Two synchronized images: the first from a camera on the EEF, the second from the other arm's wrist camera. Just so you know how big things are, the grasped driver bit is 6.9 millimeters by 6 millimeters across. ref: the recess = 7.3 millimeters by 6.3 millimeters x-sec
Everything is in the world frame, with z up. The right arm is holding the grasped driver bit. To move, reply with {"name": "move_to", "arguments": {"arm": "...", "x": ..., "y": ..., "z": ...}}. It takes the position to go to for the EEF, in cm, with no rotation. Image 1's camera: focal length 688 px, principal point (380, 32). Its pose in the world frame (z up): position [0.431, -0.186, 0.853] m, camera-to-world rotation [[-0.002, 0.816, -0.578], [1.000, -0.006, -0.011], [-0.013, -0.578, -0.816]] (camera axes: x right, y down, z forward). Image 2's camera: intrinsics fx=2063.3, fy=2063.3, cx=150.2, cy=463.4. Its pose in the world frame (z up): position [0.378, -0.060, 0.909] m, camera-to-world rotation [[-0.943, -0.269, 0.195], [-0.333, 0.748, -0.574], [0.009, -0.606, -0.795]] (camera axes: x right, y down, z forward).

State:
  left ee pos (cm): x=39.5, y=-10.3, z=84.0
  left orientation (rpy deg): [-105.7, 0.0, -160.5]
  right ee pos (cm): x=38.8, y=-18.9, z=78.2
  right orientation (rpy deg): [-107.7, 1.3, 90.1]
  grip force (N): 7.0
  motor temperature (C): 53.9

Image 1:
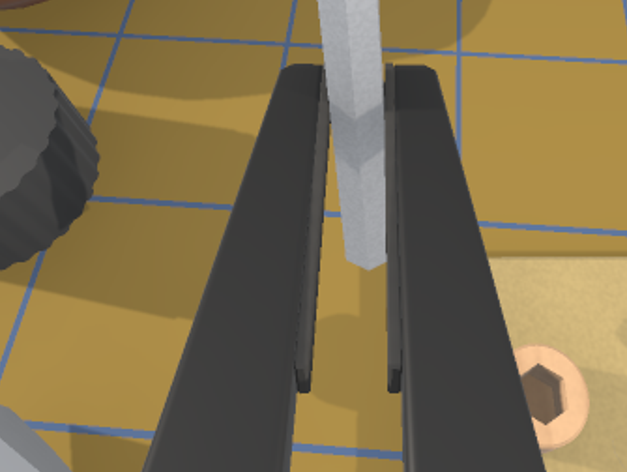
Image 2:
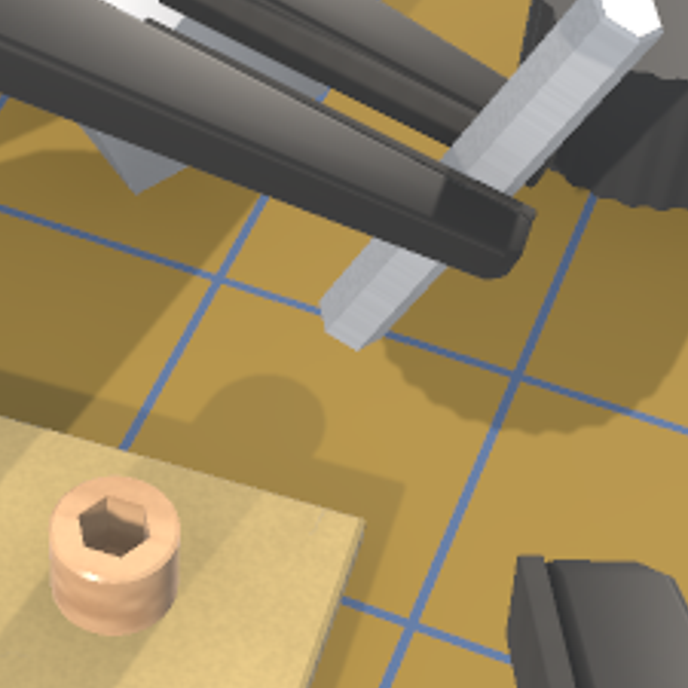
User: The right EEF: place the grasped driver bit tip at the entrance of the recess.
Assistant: {"name": "move_to", "arguments": {"arm": "right", "x": 40.3, "y": -16.6, "z": 77.1}}
